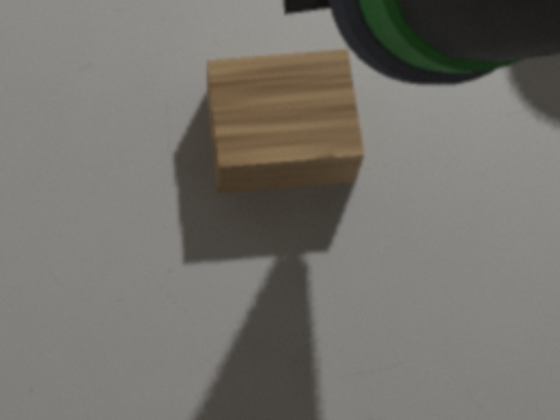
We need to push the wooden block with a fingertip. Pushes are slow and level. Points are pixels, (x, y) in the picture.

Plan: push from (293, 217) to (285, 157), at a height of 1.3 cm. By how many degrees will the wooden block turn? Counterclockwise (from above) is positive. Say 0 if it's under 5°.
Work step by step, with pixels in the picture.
In the picture, it goes mostly up.
The center of mass is at (282, 121).
The push's line passes through the center of mass.
Pushing up, through the center of mass, slides it with almost no turn.
Answer: 0
